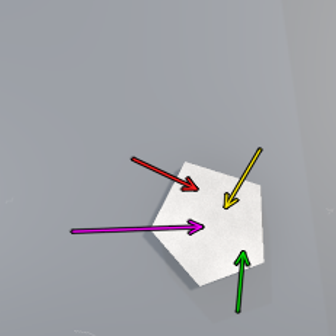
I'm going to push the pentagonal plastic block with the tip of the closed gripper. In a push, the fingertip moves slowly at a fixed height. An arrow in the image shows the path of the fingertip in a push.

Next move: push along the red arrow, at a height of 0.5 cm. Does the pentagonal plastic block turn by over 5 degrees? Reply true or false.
true
